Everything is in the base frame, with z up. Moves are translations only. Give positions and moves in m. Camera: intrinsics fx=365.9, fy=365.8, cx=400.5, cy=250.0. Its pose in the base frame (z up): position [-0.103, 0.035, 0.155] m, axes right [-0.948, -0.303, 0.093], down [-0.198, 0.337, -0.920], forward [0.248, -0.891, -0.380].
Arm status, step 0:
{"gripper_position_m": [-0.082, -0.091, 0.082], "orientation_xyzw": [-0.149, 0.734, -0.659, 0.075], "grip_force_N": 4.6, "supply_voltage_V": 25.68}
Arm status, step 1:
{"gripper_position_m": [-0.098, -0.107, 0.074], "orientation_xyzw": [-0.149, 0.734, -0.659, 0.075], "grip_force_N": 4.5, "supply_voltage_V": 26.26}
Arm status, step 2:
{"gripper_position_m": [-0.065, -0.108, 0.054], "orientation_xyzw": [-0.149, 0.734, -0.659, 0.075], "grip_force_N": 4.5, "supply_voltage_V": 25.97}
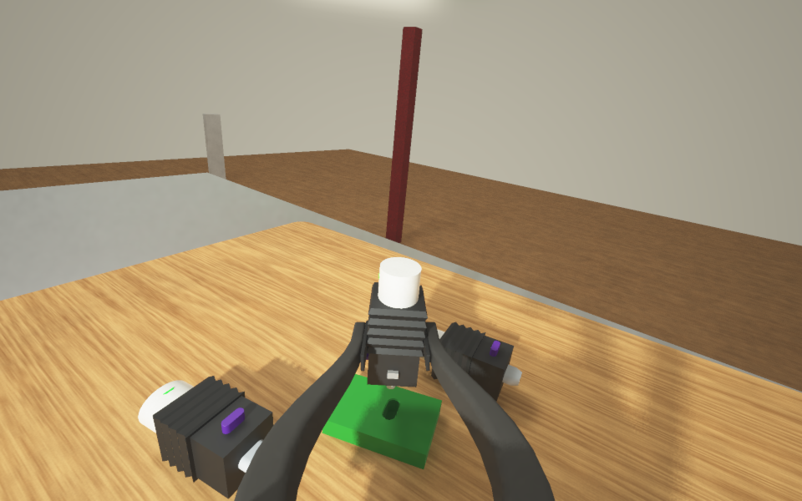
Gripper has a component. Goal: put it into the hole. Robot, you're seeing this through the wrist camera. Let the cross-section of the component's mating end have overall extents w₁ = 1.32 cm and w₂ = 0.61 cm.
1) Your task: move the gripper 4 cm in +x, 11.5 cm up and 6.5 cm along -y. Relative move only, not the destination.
[0.040, -0.065, 0.115]
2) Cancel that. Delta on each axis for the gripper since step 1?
[0.033, -0.001, -0.020]
